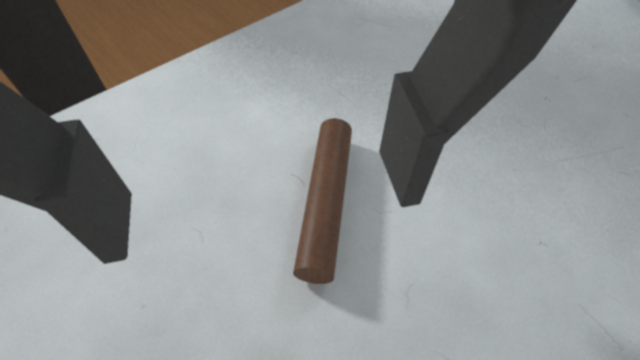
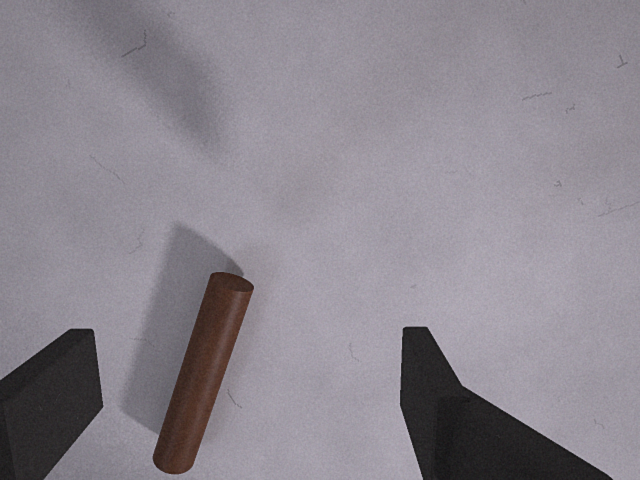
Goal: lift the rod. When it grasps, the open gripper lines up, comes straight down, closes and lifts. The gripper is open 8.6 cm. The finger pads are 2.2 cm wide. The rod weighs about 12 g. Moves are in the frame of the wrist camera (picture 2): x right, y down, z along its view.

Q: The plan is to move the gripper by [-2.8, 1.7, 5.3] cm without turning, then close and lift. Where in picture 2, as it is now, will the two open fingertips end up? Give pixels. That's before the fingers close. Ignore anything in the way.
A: [96, 372] and [307, 371]

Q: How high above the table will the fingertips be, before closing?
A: 0.7 cm

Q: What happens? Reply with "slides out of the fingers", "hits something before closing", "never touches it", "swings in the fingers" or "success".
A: success
